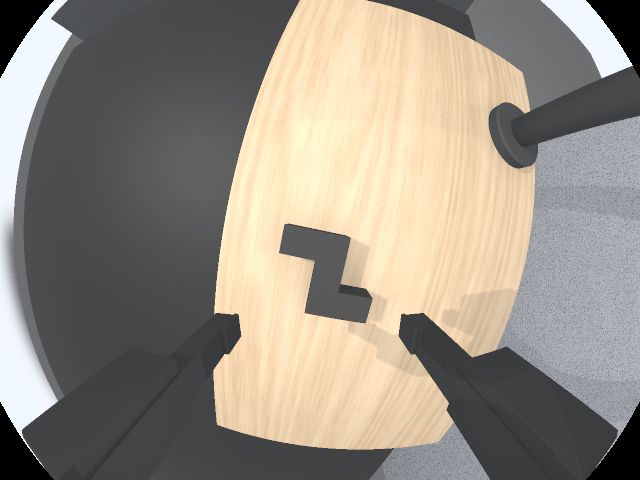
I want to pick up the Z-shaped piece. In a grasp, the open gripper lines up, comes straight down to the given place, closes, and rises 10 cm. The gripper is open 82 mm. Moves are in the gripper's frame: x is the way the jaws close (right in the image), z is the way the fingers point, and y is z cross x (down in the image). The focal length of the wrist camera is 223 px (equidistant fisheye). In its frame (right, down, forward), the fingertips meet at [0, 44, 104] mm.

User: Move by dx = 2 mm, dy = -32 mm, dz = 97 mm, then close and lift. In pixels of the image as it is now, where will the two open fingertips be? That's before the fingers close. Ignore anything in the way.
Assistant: [276, 244] and [367, 244]

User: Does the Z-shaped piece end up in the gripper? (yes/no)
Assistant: yes

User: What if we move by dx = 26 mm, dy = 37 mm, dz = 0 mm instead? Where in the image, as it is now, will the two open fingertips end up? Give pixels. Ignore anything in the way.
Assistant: [293, 382] and [430, 372]

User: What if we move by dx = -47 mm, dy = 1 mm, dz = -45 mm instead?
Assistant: [116, 351] and [301, 392]
